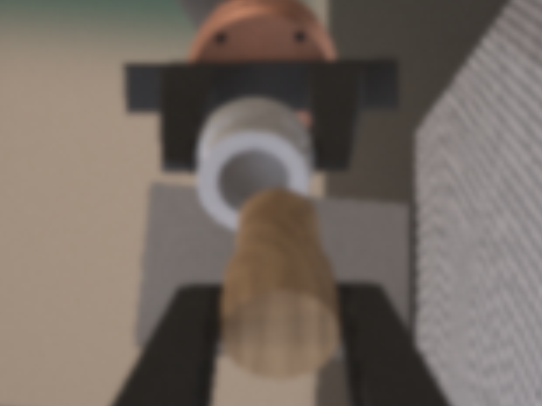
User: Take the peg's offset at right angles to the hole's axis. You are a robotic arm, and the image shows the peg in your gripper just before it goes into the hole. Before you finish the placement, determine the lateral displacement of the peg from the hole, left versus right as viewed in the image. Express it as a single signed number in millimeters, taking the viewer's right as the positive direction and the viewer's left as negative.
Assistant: +6.4 mm
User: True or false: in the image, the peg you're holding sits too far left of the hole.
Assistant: False
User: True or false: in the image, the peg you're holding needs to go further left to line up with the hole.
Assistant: True
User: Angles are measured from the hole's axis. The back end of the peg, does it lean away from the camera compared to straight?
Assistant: Yes
